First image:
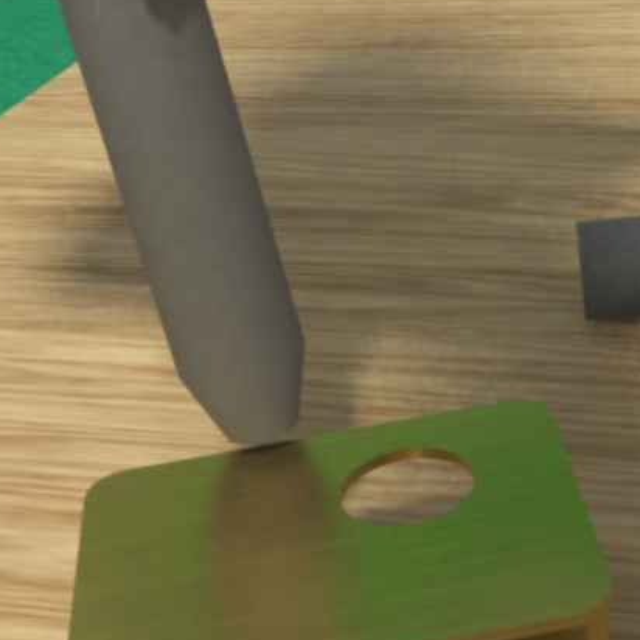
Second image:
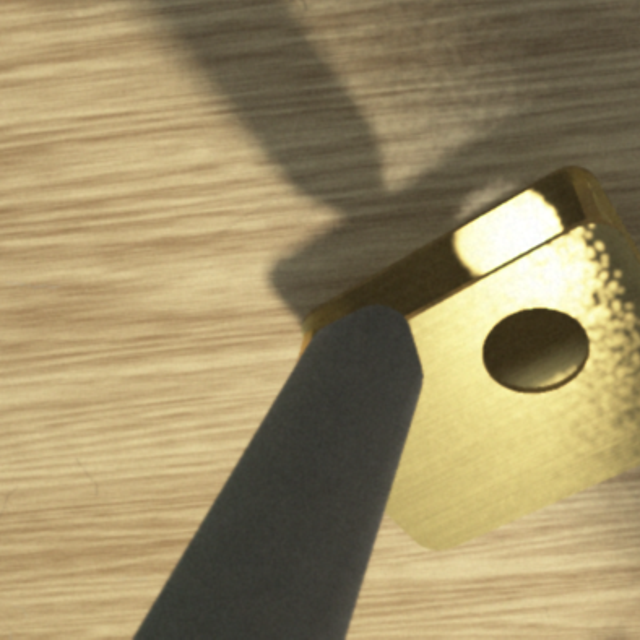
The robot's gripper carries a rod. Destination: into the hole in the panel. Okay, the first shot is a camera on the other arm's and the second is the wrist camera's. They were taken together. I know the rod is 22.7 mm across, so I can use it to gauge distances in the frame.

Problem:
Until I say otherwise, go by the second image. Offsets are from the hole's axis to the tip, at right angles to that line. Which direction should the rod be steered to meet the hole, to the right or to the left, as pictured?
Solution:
It should be steered to the right.
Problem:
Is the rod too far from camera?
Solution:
No
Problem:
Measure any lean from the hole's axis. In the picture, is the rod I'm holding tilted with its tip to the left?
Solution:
No
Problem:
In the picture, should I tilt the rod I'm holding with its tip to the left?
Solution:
Yes
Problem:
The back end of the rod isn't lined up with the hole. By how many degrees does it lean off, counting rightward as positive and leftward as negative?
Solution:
-9.0°
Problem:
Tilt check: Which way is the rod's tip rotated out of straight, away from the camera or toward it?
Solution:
The tip is rotated 4.4° away from the camera.
